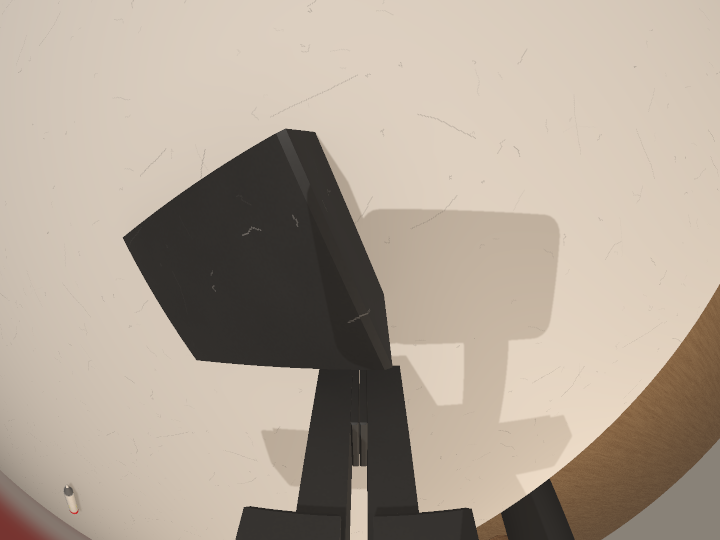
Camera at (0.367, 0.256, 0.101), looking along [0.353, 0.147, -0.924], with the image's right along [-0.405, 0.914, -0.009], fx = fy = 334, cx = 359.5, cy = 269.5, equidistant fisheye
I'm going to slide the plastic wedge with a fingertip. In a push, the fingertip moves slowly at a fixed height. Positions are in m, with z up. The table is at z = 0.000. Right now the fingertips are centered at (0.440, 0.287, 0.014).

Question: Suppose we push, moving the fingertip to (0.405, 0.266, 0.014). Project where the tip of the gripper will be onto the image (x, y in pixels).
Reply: (340, 279)

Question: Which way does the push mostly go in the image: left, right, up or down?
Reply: up

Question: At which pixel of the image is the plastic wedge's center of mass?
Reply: (259, 265)

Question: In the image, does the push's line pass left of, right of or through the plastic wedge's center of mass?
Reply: Right of it

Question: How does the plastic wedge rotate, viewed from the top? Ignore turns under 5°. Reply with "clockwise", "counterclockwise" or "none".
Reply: counterclockwise
